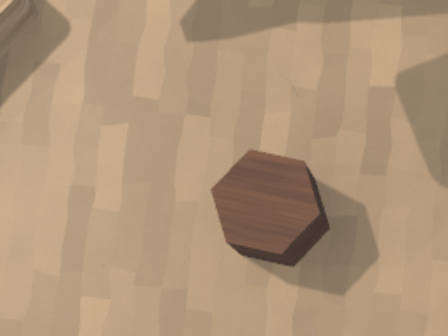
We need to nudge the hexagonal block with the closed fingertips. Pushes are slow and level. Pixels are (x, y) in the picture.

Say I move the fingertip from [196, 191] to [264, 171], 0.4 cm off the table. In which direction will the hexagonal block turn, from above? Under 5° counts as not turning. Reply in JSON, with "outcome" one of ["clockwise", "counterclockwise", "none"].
{"outcome": "clockwise"}
